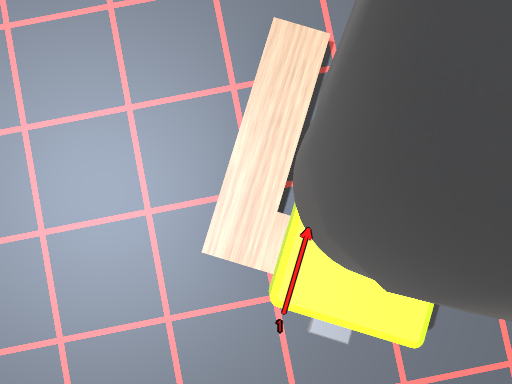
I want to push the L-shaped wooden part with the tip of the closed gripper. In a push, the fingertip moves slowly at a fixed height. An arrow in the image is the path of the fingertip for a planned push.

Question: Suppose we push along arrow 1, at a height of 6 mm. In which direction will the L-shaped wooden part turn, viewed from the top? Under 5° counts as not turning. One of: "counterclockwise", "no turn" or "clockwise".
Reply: counterclockwise
